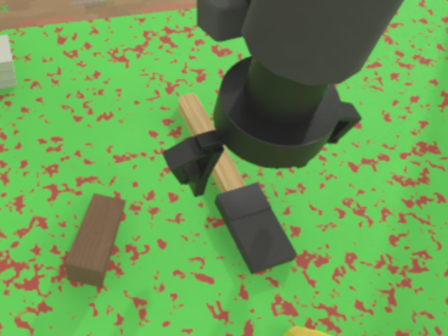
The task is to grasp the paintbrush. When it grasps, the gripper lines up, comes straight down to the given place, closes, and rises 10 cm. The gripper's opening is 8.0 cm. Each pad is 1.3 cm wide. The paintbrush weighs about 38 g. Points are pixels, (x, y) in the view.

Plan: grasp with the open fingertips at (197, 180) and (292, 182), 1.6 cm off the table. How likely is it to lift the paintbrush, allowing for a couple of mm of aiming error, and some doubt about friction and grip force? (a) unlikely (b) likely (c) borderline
a
